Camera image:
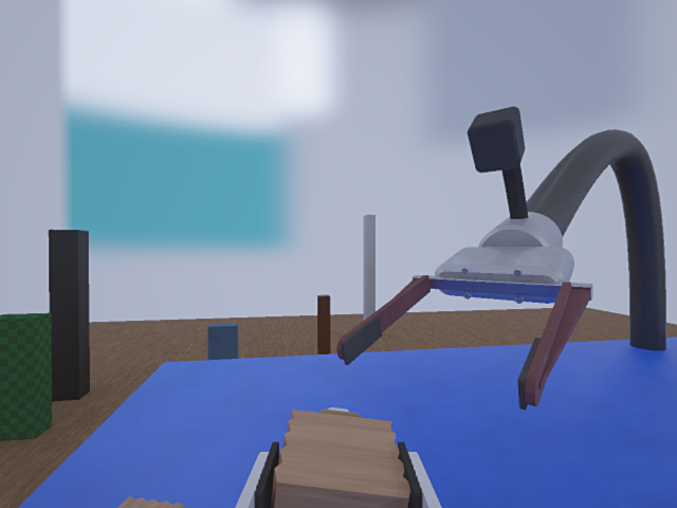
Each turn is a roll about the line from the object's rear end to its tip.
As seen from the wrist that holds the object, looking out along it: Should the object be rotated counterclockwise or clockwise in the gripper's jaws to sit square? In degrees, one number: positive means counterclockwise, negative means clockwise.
7
